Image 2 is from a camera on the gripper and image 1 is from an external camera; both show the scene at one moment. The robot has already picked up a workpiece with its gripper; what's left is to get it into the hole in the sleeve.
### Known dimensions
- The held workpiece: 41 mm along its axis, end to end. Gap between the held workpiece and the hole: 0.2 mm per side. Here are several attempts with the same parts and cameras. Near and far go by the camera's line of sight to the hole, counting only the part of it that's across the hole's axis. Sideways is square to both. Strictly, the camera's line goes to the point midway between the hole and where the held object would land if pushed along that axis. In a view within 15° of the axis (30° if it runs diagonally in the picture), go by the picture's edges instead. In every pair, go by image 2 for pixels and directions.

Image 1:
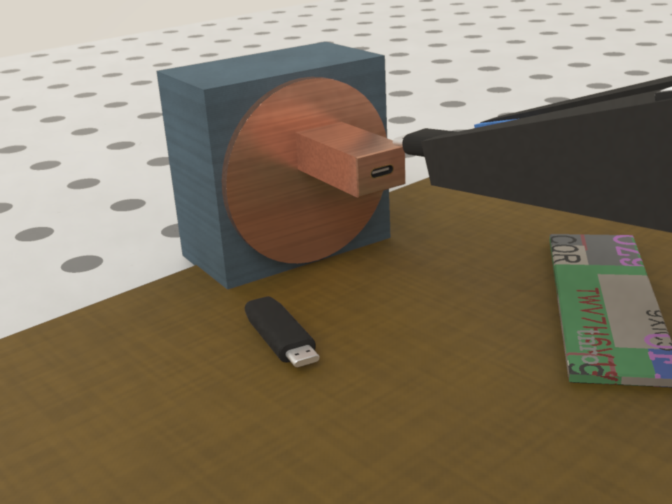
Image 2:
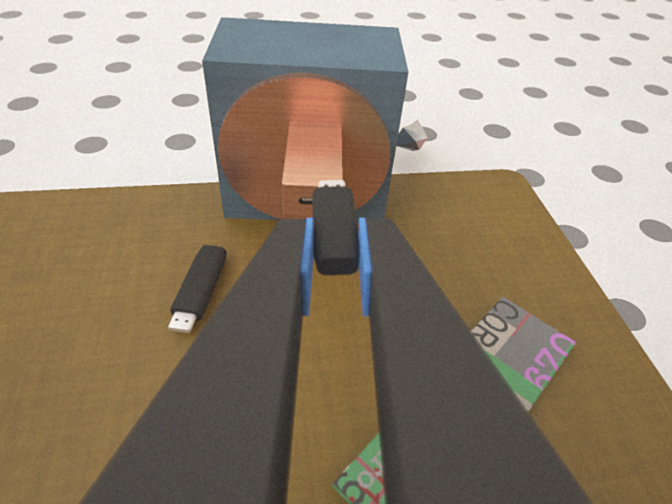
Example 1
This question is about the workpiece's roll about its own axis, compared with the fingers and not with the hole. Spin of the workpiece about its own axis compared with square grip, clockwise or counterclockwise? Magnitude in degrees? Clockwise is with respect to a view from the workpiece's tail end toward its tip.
0 degrees

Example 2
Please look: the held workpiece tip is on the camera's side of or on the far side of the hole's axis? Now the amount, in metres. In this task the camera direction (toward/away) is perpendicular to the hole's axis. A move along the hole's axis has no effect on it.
0.0101 m to the camera's side

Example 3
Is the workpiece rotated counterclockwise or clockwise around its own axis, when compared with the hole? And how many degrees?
3 degrees counterclockwise

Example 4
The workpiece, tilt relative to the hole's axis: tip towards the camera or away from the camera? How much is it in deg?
7 degrees away

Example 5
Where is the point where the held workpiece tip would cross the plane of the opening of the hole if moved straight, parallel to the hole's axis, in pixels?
(331, 177)

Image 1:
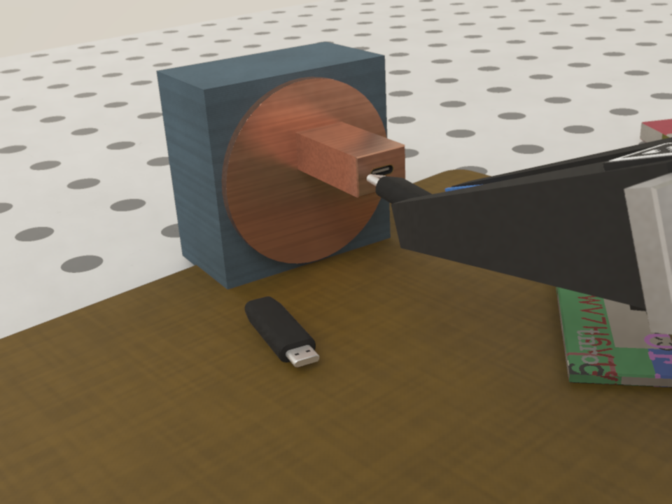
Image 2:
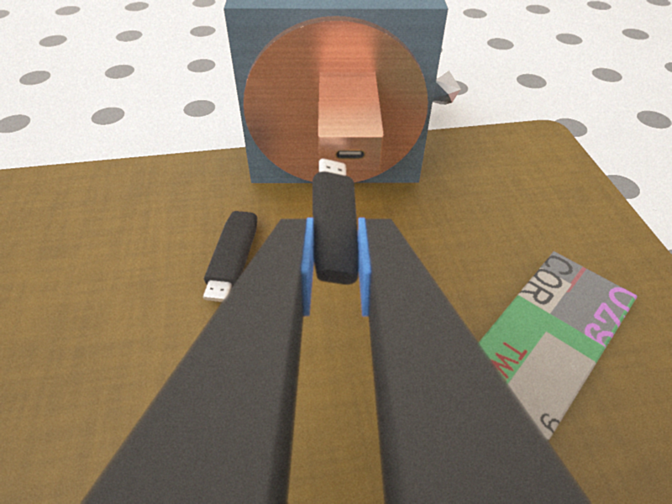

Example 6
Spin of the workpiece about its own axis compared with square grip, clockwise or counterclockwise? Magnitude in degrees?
19 degrees clockwise

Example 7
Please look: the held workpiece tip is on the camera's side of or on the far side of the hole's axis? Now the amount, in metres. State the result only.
0.0002 m to the camera's side

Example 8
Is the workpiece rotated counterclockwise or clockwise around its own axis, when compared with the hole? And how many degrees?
18 degrees clockwise

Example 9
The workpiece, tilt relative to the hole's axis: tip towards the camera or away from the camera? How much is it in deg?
6 degrees towards

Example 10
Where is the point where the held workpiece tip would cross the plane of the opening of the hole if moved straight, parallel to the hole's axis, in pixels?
(332, 154)

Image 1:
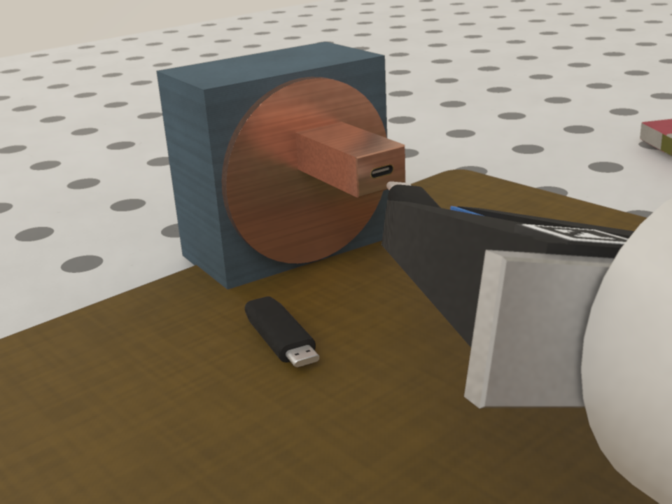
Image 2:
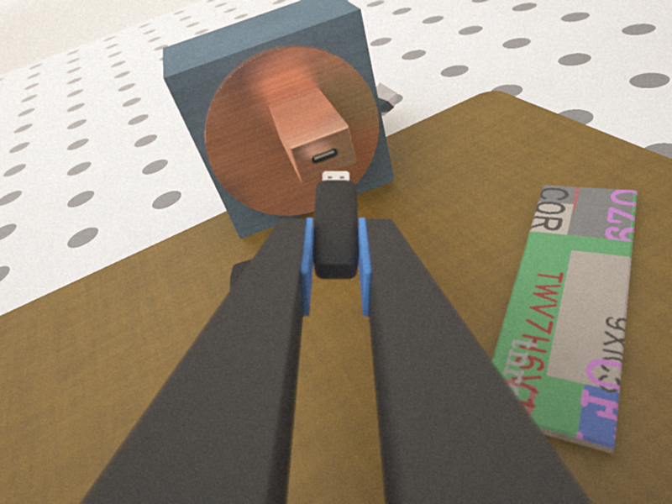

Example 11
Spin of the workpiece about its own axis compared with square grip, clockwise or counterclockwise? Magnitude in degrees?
0 degrees

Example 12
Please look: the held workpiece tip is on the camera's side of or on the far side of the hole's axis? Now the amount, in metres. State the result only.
0.0031 m to the far side

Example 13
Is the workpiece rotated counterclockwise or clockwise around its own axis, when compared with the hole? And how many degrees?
13 degrees clockwise

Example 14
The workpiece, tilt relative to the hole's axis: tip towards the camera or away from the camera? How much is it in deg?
0 degrees

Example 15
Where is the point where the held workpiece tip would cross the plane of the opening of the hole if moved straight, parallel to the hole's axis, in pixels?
(329, 163)

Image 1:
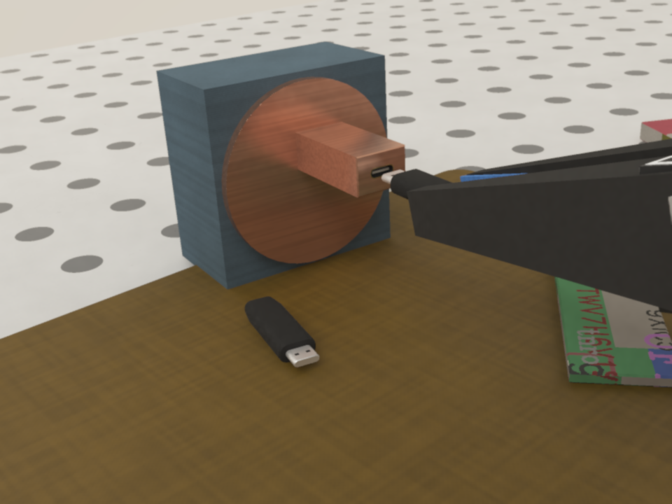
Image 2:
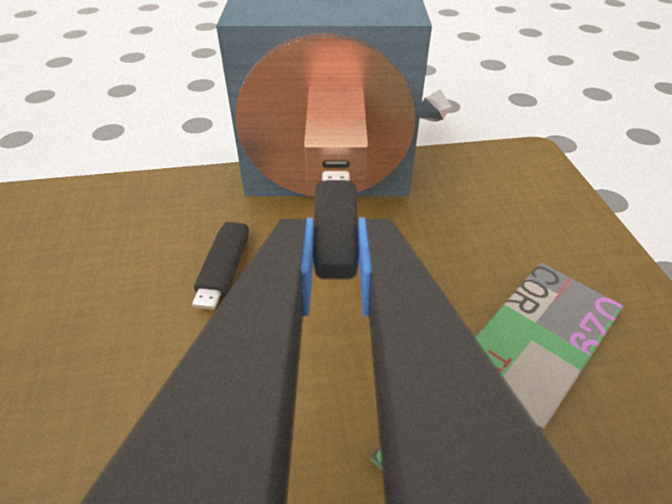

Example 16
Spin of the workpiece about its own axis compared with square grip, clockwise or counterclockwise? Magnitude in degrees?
0 degrees

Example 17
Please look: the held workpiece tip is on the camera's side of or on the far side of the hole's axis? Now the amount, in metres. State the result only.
0.0000 m

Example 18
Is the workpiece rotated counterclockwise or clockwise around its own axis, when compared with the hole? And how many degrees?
0 degrees

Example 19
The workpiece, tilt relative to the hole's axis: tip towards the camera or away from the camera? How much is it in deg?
0 degrees

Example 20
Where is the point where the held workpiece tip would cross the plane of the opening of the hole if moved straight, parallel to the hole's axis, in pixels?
(336, 164)

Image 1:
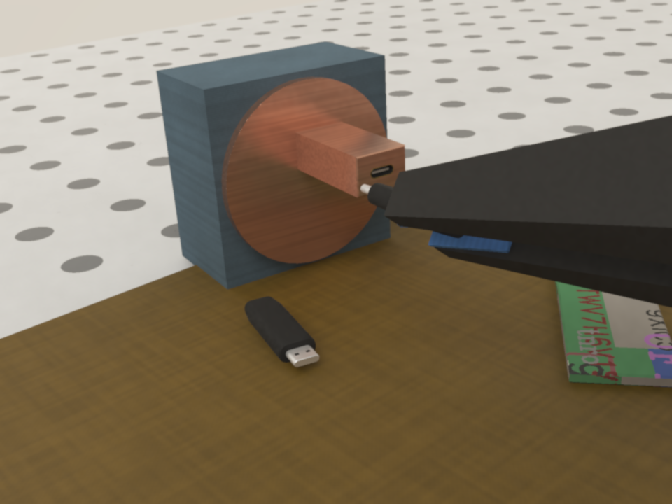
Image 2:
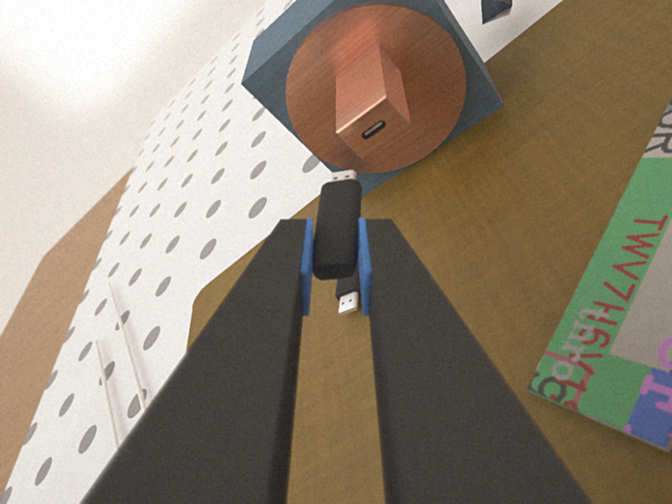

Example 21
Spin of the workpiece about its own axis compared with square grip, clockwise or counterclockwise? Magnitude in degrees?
13 degrees counterclockwise

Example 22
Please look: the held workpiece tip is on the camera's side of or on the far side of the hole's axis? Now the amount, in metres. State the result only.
0.0074 m to the far side

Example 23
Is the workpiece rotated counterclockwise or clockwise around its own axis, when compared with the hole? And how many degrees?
27 degrees clockwise

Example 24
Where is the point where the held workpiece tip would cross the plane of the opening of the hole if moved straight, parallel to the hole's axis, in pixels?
(342, 152)
